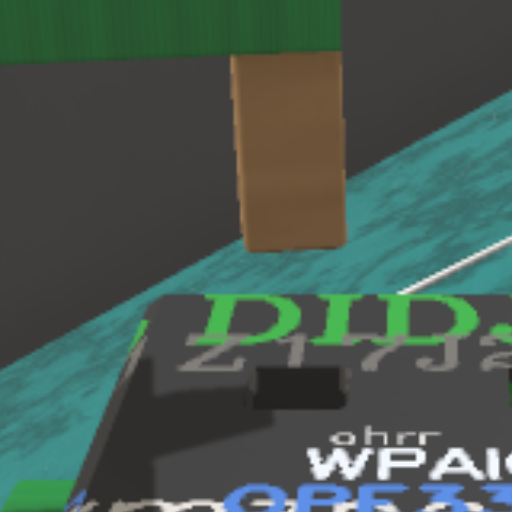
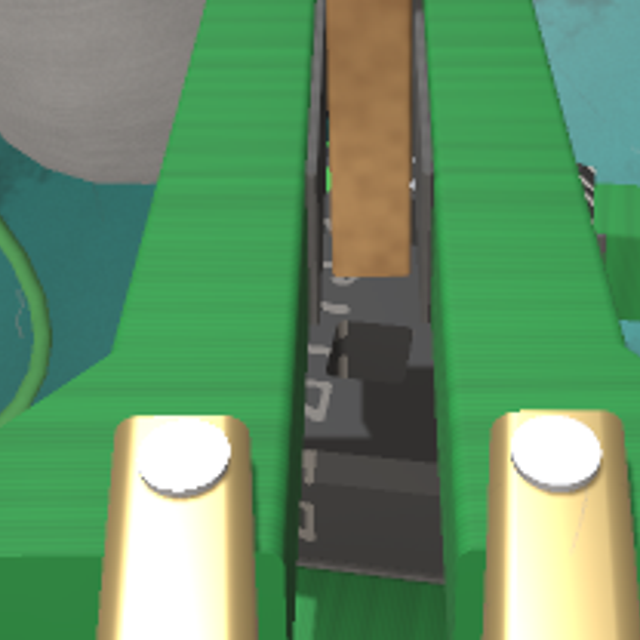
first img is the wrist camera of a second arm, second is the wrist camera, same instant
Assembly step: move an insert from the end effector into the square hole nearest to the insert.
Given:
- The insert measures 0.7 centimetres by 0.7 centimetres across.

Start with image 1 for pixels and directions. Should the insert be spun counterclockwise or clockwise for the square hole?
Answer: Clockwise
